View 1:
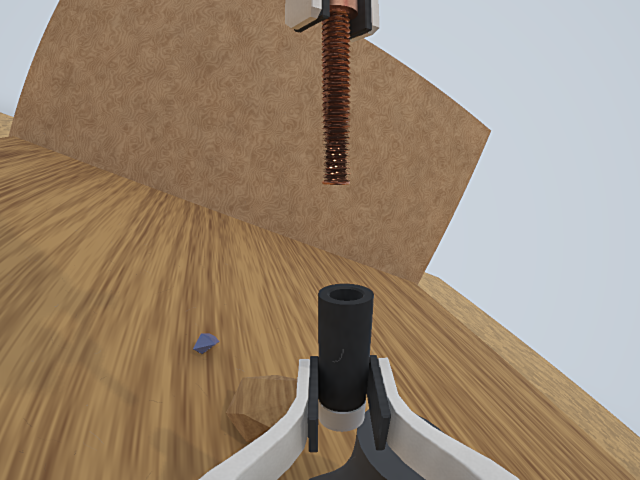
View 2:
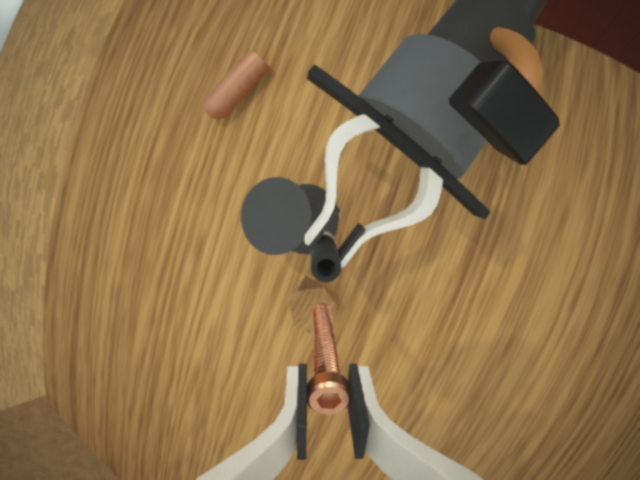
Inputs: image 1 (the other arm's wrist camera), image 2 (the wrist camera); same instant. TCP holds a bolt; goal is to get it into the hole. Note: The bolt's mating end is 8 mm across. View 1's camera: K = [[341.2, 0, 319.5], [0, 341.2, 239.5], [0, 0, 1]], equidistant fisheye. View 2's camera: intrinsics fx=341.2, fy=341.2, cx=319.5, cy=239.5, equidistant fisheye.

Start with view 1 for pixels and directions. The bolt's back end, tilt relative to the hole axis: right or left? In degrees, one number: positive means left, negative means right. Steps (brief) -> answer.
Tip at [335, 183]
50 mm back along its center line: [335, 10]
If it were straight, that would be at [335, 10]
The difference has a component of 0.0 px right
At about 3.6 px/mm, that's 0.0 / 3.6 = 0.0 mm
Its back end leans asin(0.0 / 50) = 0° that way
=> 0
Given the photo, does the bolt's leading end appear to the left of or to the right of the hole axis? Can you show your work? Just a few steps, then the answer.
Tip at [335, 183], hole at [346, 293]
Gap along the axis ≈ 28.1 mm
Pushed straight in, it lands at [334, 282]
Its miss has a component of 11.5 px left
Scale that way ≈ 3.61 px/mm
Offset = 11.5 / 3.61 = 3.2 mm
=> Left
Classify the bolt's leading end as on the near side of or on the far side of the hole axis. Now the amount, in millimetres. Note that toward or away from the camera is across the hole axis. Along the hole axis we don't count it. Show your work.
View 1: tip at [335, 183], hole at [346, 293]
View 2: tip at [321, 311], hole at [326, 268]
Let g be the gap along the axis, d the offset away from view 1's camera, and s the offset to the right in view 1
s ≈ -3.2 mm
In view 1 it looks 29.2 mm out along the axis: 0.93 g + 0.38 d + 0.01 s = 29.2
In view 2 it looks -4.2 mm across the axis (right is positive): -0.75 d - 0.67 s = -4.2
Solving: g = 28.0 mm, d = 8.5 mm
=> Far side, 8.5 mm
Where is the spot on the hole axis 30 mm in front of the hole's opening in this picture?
[348, 178]
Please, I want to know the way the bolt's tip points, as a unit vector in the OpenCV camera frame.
[0.00, 0.97, 0.23]
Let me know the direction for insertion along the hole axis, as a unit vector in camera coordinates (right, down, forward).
[0.00, 0.97, 0.23]
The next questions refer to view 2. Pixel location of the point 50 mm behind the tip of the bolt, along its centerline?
[328, 391]
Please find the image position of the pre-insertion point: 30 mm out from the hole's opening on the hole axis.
[329, 294]
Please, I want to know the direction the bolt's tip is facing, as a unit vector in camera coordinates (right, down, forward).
[-0.03, -0.27, 0.96]
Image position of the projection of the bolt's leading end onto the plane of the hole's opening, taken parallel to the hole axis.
[319, 284]
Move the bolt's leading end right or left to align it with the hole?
Right
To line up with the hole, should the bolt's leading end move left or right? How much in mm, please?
Right, 3.9 mm
